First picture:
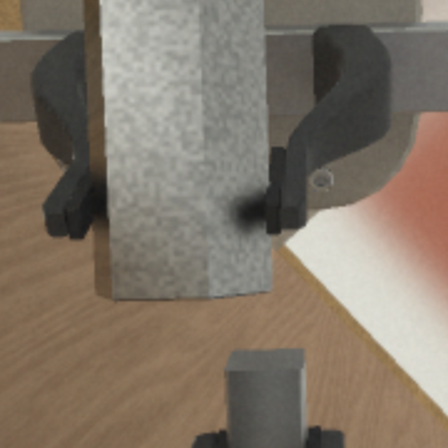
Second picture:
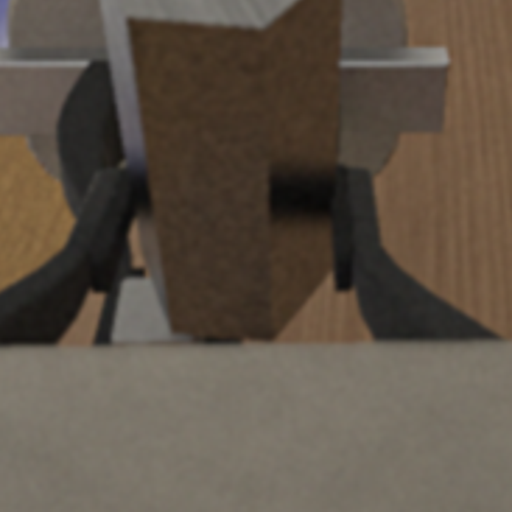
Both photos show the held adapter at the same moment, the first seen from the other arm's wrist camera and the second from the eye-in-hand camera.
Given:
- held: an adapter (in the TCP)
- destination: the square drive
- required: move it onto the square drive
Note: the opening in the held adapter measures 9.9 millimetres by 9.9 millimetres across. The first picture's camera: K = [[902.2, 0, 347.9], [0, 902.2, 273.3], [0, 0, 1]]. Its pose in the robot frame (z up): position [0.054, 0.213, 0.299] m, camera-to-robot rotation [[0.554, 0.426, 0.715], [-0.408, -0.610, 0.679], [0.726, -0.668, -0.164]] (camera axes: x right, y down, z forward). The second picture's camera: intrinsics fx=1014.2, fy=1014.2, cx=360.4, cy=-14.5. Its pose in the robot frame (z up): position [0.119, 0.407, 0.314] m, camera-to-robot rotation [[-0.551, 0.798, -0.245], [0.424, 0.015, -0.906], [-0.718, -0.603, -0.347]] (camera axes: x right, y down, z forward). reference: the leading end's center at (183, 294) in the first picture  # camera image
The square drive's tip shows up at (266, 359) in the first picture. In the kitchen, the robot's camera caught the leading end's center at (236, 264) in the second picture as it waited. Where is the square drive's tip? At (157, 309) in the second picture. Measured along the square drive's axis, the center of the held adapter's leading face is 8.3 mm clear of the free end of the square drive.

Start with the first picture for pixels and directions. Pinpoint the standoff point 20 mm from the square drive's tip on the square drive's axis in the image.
(260, 197)

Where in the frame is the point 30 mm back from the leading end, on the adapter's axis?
(174, 47)

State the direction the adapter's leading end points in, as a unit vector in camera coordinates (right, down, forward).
[0.03, 1.00, 0.05]

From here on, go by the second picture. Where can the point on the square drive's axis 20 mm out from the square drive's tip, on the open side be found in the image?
(143, 186)

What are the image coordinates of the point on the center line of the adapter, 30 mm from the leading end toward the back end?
(225, 82)

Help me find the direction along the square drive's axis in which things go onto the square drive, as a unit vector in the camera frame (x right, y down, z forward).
[-0.03, 0.84, 0.54]

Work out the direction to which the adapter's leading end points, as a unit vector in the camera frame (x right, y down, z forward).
[-0.04, 0.77, 0.64]

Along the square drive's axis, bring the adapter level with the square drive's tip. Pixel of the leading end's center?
(239, 312)

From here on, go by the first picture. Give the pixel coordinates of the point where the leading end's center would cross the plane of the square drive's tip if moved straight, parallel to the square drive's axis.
(186, 359)

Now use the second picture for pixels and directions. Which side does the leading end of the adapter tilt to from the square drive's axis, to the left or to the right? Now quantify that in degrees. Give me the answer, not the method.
Right, 1°

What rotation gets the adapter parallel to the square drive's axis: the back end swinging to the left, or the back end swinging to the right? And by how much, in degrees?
Right, 1°

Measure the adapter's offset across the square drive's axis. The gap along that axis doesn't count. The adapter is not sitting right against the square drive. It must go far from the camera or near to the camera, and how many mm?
Far from the camera, by 2 mm.

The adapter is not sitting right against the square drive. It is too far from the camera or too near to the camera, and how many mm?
Too near to the camera, by 2 mm.

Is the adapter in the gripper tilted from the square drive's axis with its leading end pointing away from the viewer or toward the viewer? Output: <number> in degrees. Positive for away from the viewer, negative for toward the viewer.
8

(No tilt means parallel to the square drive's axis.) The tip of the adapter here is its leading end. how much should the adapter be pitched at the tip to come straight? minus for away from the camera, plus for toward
+8°

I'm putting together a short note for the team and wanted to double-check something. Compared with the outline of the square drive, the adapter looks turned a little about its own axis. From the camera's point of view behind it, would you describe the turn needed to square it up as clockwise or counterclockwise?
Clockwise

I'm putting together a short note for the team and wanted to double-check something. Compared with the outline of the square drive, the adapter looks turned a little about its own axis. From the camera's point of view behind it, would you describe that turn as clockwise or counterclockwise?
Counterclockwise

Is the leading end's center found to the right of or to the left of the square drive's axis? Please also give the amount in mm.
Right, 10 mm
